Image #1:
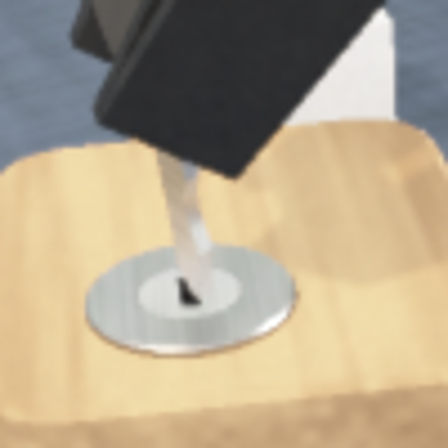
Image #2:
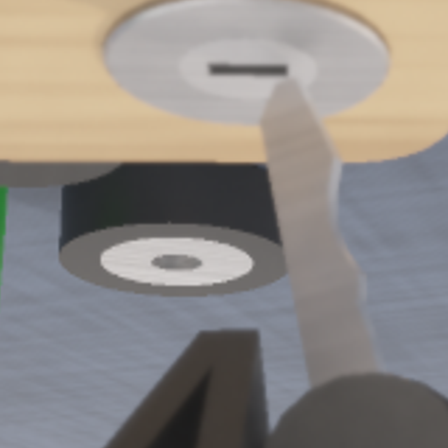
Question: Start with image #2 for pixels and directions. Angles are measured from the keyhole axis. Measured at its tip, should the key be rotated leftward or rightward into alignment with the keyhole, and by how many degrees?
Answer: Rightward, 10.6°

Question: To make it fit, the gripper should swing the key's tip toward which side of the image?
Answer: Right

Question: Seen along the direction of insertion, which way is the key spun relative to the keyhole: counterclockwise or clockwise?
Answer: It's spun counterclockwise.

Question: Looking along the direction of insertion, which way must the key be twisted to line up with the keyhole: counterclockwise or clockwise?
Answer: clockwise

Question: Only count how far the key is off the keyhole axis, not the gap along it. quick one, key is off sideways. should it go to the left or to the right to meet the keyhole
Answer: to the left

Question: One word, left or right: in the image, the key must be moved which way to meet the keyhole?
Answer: left

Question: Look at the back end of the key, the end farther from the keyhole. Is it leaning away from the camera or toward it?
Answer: Away

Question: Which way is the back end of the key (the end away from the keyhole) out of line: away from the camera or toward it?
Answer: Away from the camera

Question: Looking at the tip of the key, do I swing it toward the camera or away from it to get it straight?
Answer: Away

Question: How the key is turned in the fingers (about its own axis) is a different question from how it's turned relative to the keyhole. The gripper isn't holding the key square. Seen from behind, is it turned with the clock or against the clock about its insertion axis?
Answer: It's turned against the clock.

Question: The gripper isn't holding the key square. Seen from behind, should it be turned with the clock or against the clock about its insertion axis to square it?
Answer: It should be turned with the clock.

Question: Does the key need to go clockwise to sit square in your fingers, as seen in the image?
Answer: Yes

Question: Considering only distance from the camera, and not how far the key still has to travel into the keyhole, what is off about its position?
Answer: It is too close to the camera
